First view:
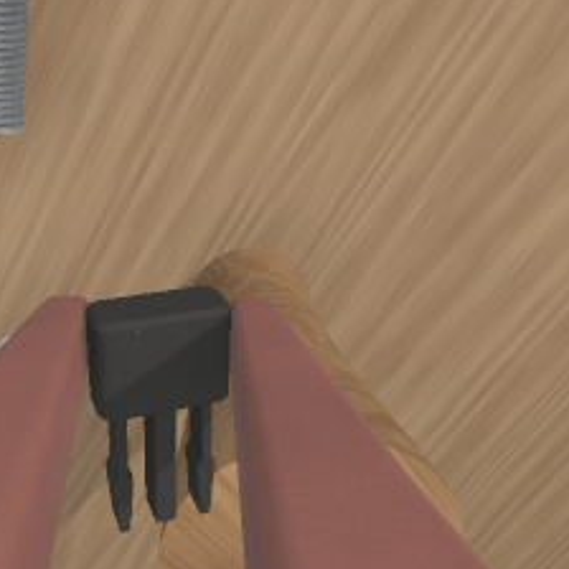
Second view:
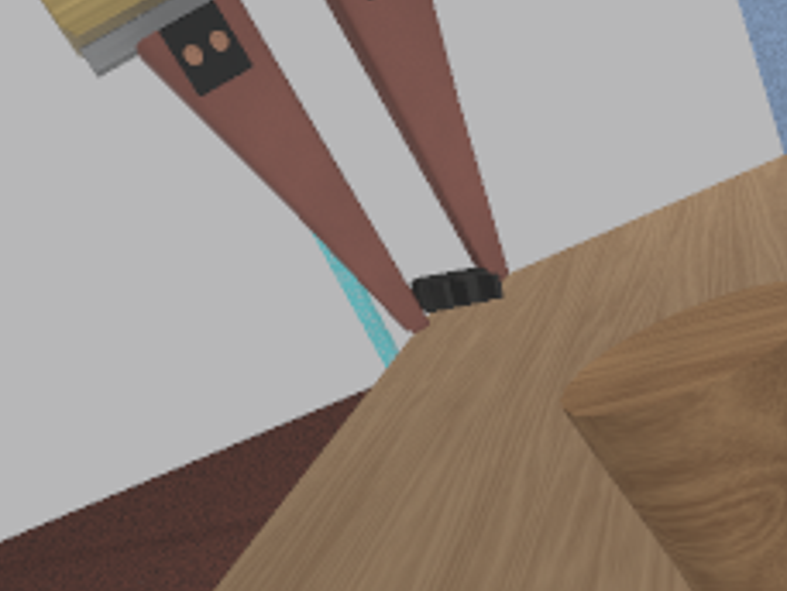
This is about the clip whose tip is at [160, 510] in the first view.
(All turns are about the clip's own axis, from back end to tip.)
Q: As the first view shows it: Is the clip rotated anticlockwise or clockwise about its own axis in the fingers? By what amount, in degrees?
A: 19° anticlockwise
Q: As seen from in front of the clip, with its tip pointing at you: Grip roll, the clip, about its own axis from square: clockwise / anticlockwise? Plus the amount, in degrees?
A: 19° clockwise
